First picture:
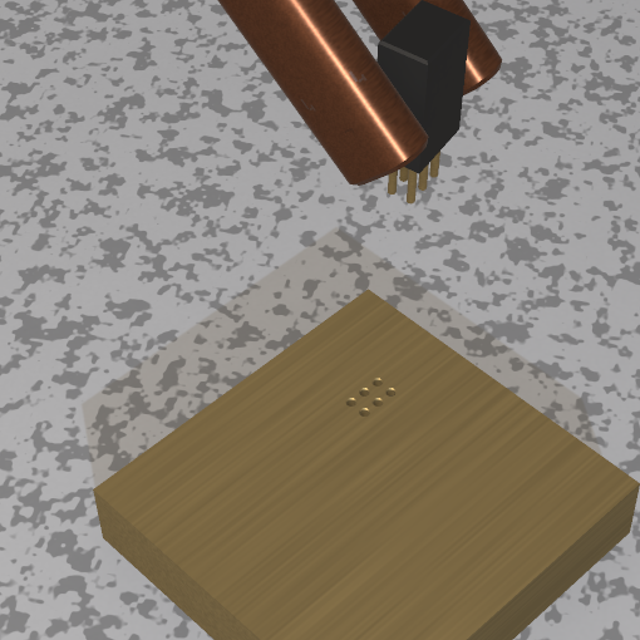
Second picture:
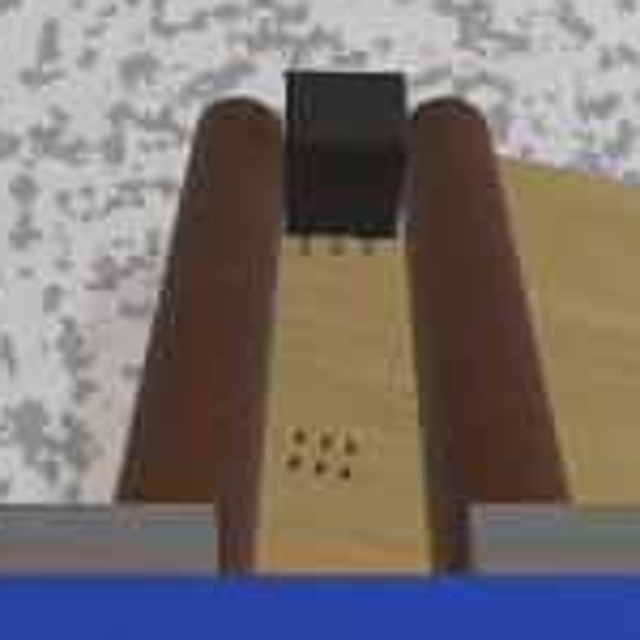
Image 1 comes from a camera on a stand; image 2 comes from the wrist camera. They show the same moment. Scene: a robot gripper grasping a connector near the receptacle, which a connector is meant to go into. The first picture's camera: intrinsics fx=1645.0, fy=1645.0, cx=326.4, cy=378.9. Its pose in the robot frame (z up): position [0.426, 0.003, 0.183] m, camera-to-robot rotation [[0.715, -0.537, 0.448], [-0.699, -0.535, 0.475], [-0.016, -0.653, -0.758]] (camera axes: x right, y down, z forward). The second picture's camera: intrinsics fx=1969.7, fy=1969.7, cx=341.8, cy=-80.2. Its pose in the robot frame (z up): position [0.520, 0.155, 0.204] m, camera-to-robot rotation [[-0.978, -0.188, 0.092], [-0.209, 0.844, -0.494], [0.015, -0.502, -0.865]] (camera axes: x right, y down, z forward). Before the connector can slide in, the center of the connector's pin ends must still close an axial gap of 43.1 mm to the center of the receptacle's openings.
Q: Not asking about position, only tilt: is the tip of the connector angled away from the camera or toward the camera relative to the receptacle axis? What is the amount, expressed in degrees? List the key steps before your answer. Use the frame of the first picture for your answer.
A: If it were straight, the connector would be seen about 48° from end-on
It's seen about 45° from end-on
Its top leans 48 - 45 = 3° toward the camera, so its tip points away from the camera
Answer: 3 deg away
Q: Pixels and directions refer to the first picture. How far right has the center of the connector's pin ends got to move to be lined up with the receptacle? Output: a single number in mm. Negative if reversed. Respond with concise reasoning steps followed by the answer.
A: Tip at (413, 183), receptacle at (371, 397)
Gap along the axis ≈ 43.1 mm
Pushed straight in, it lands at (405, 420)
Its miss has a component of 34.7 px right
Scale that way ≈ 7.37 px/mm
Offset = 34.7 / 7.37 = 4.7 mm
Answer: -4.7
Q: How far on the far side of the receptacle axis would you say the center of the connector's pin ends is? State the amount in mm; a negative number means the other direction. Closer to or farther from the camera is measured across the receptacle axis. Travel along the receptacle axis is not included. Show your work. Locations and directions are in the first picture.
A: The first picture: tip at (413, 183), receptacle at (371, 397)
The second picture: tip at (336, 236), receptacle at (321, 455)
Let g be the gap along the axis, d the offset away from the first picture's camera, and s the offset to the right in the first picture
s ≈ 4.7 mm
In the first picture it looks 24.7 mm out along the axis: 0.64 g + 0.76 d - 0.01 s = 24.7
In the second picture it looks 0.8 mm across the axis (right is positive): -0.84 d - 0.54 s = 0.8
Solving: g = 43.4 mm, d = -4.0 mm
Answer: -4.0
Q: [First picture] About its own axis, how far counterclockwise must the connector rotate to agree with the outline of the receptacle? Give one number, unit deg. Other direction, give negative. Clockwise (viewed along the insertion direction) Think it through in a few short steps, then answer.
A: Across its tip, its midline runs from (401, 177) to (425, 188)
Matched to the receptacle, that would run from (402, 175) to (423, 190)
So it's rolled about 12° counterclockwise
Answer: -12
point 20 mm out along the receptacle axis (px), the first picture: (371, 296)
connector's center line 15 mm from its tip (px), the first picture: (420, 83)
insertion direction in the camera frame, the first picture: [0.02, 0.65, 0.76]
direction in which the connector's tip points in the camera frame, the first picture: [-0.01, 0.62, 0.78]
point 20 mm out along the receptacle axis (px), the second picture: (322, 395)
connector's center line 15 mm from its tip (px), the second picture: (342, 153)
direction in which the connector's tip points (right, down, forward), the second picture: [-0.03, 0.54, 0.84]
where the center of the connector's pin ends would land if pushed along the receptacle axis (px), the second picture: (331, 393)
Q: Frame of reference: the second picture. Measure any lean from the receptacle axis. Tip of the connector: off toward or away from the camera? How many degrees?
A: Toward, 3°
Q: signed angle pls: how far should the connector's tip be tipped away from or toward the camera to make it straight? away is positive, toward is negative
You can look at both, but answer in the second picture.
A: +3°
